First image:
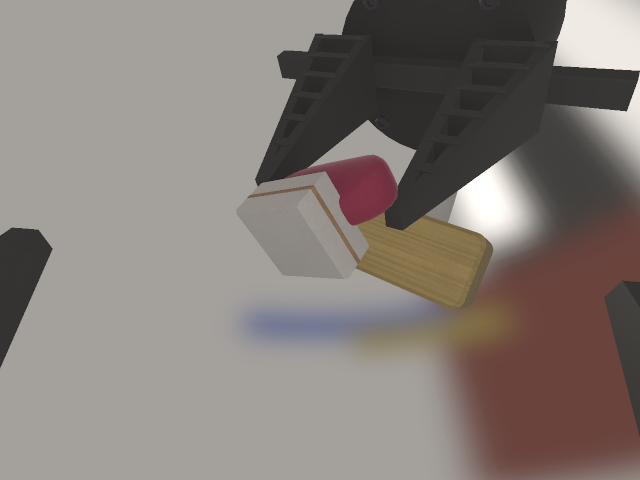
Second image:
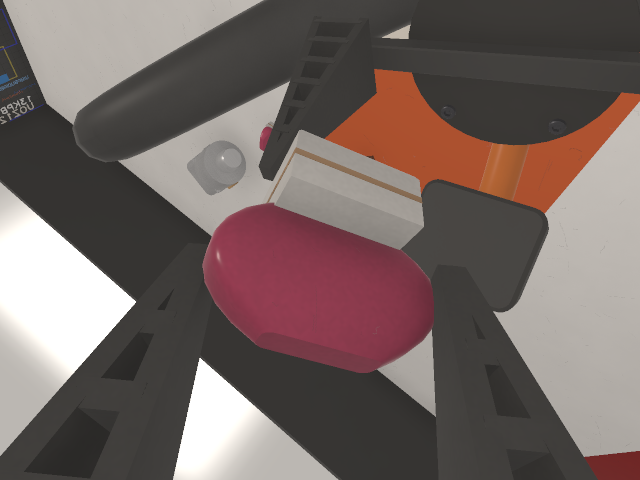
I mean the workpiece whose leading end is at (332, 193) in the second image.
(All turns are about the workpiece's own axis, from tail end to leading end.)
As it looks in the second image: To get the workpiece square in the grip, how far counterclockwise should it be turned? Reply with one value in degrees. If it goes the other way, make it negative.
22
